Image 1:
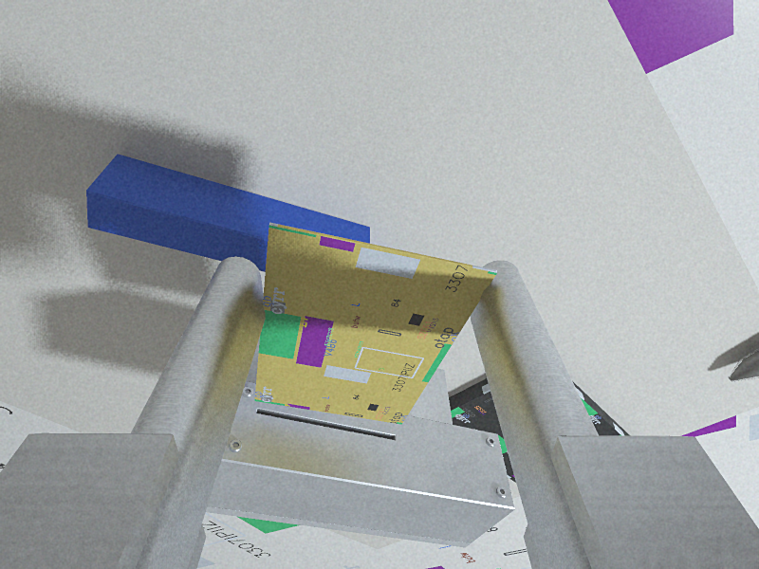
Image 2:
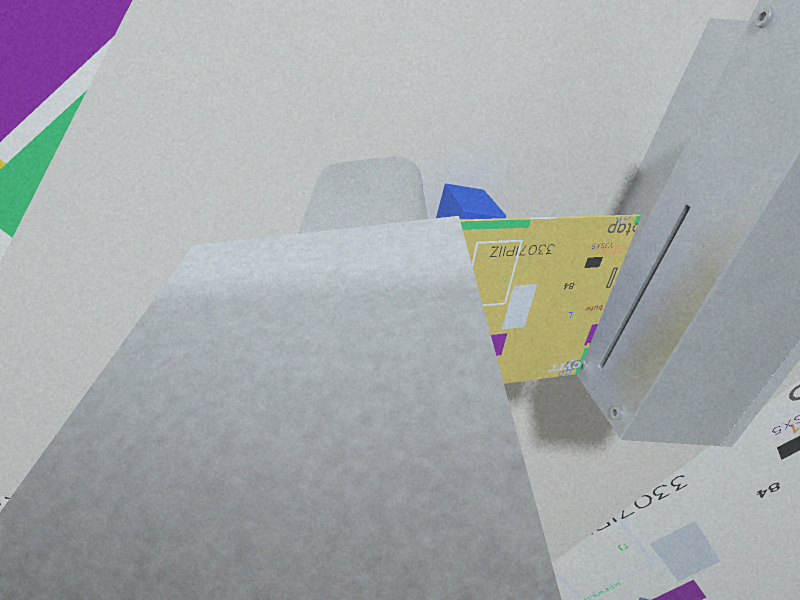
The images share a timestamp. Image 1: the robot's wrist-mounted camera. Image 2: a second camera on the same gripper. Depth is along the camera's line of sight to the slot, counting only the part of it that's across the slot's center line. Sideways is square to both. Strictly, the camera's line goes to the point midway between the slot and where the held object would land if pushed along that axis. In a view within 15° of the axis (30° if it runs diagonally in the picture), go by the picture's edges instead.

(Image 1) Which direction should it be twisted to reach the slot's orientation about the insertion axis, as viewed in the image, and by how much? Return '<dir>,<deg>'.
counterclockwise,2

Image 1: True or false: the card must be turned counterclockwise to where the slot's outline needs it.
True
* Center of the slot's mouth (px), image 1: [329, 424]
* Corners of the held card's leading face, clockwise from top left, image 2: [637, 219], [639, 221], [580, 370], [578, 368]
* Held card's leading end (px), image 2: [606, 302]
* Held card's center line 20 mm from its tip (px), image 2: [545, 307]
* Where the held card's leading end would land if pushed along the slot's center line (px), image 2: [639, 306]

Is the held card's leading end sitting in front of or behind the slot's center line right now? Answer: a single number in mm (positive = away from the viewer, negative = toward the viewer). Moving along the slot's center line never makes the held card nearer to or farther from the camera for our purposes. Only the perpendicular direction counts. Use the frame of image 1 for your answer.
-3.2

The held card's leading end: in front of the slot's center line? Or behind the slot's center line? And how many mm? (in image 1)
3.2 mm in front

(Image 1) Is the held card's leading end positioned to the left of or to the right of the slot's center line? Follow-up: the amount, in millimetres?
2.0 mm left
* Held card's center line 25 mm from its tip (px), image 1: [341, 378]
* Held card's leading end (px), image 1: [329, 412]
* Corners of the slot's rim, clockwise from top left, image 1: [258, 408], [394, 435], [394, 439], [257, 413]
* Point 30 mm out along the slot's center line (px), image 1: [355, 379]
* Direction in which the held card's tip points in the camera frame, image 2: [0.96, -0.07, 0.29]
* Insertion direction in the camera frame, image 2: [0.96, 0.12, 0.25]

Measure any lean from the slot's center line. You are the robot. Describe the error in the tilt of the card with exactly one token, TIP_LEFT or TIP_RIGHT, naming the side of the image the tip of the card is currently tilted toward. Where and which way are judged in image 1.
TIP_RIGHT

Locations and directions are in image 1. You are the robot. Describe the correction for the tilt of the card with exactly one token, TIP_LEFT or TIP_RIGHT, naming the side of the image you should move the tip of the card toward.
TIP_LEFT
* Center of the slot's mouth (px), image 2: [639, 293]
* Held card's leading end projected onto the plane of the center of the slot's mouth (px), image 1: [320, 428]
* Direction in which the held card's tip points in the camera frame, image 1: [-0.23, 0.64, 0.74]

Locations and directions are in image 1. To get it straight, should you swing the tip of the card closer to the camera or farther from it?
closer

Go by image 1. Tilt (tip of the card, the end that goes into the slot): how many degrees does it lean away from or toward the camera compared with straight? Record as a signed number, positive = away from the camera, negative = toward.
10°

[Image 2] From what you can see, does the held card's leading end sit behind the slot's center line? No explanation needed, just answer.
No

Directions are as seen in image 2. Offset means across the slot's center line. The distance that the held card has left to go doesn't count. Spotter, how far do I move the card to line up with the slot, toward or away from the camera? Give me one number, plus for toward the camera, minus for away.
-0.6 mm
